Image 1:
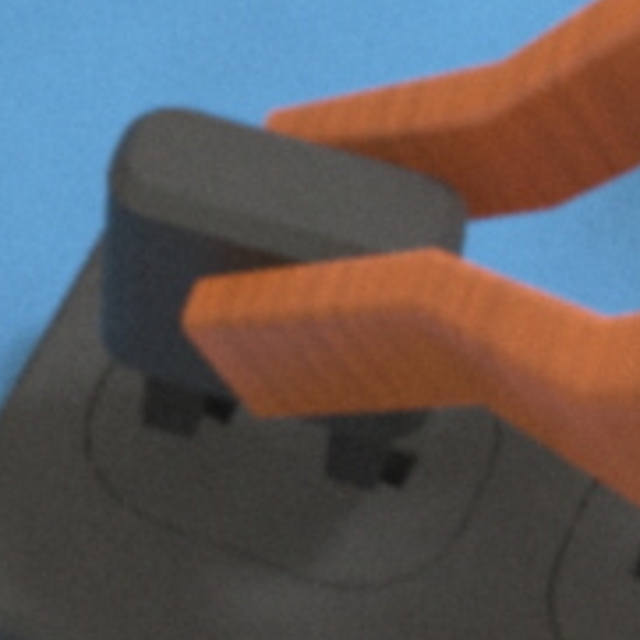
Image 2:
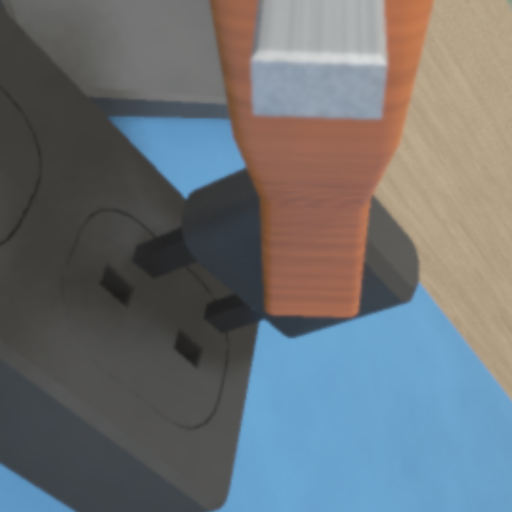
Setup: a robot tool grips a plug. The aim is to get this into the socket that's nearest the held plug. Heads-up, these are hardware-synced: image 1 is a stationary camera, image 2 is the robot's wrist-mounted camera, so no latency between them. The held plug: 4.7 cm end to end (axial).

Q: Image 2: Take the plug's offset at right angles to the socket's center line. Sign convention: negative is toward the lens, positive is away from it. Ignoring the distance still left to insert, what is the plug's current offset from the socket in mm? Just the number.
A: 5.9
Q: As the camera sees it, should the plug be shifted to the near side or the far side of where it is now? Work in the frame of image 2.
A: the near side
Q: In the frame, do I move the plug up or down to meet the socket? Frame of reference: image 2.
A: down
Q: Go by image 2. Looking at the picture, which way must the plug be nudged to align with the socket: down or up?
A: Down
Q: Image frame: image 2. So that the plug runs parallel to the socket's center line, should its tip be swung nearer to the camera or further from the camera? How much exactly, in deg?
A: nearer, 2°
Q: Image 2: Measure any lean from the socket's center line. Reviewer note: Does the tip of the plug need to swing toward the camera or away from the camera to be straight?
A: The tip needs to swing 2° toward the camera.
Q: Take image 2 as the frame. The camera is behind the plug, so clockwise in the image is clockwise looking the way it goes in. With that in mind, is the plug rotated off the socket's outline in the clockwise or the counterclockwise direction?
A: It's rotated off in the counterclockwise direction.
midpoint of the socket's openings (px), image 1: (293, 428)
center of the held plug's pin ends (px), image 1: (263, 448)
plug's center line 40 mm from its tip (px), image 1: (285, 223)
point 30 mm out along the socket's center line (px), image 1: (307, 273)
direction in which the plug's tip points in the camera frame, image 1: [-0.09, 0.68, 0.73]
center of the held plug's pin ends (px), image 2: (179, 292)
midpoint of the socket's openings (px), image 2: (154, 318)
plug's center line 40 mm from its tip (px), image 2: (341, 231)
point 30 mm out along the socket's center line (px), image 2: (273, 269)
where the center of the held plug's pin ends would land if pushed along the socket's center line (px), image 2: (165, 298)
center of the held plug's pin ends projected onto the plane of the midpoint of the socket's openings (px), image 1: (261, 467)
